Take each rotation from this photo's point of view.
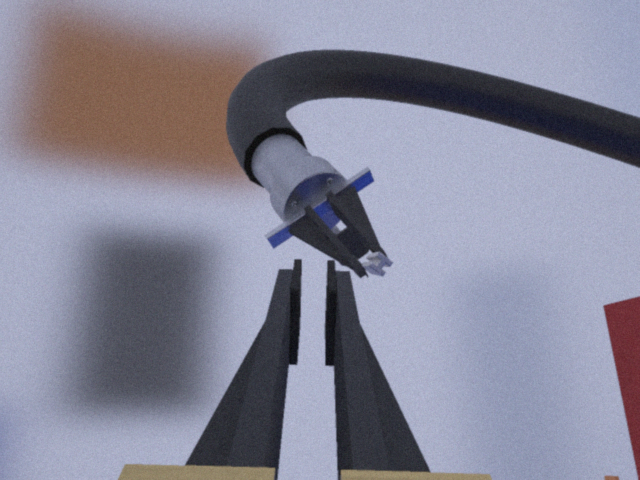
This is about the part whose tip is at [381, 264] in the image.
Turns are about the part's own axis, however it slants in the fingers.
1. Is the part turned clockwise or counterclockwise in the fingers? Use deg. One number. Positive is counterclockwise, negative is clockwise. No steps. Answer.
19
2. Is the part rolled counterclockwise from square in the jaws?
Yes
